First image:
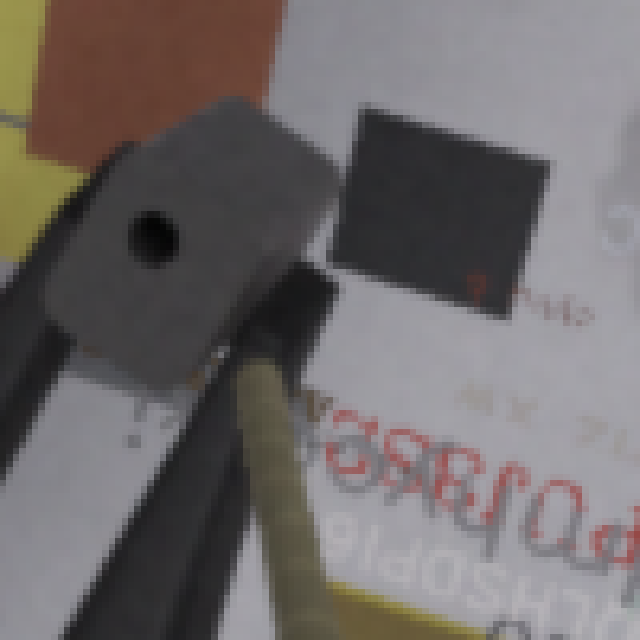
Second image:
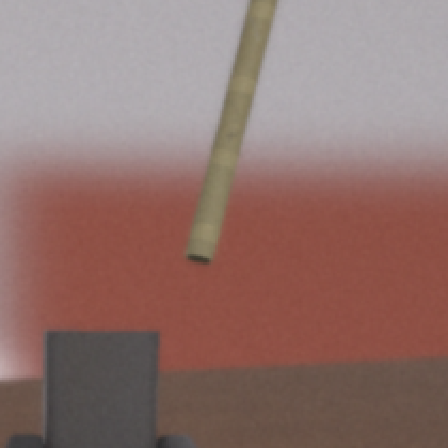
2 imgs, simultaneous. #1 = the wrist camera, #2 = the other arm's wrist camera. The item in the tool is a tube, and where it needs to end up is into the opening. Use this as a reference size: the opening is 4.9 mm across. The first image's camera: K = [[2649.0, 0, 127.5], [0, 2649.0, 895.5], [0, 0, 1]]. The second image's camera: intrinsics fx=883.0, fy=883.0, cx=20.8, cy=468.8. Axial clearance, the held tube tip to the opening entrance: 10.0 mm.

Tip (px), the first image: (257, 383)
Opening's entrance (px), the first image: (153, 239)
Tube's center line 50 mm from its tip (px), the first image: (292, 559)
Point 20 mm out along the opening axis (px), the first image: (83, 288)
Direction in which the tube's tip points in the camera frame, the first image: [0.00, -0.41, 0.91]
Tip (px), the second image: (198, 259)
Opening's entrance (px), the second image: (87, 330)
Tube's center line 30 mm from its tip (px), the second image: (249, 55)
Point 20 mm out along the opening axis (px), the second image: (90, 187)
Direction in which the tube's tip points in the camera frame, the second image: [-0.25, 0.97, -0.02]
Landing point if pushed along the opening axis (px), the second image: (195, 330)
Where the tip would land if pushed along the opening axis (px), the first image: (286, 355)
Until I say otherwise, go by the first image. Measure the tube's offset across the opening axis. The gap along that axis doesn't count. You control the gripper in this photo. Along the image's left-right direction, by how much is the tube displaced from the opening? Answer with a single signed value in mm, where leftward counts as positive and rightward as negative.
-12.3 mm
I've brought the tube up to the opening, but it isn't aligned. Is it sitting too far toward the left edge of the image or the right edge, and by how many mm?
The right edge, 12.3 mm
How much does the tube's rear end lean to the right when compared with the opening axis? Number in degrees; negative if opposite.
+17.1
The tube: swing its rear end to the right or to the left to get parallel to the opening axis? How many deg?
Left, 17.1°
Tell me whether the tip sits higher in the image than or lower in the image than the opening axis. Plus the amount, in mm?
Lower, 9.4 mm
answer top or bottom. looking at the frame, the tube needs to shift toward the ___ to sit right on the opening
top
